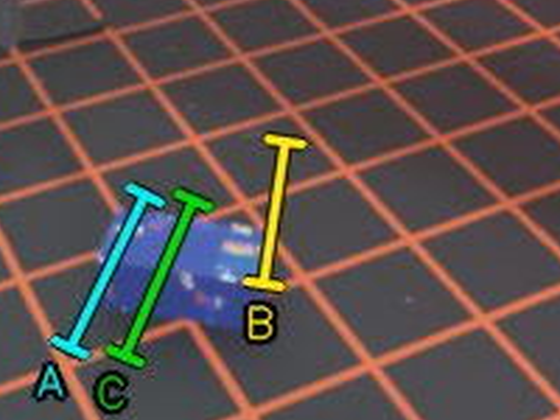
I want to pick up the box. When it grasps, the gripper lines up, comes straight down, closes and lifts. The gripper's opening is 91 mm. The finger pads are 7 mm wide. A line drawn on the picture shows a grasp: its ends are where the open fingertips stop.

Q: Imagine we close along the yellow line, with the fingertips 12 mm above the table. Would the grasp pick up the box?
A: No
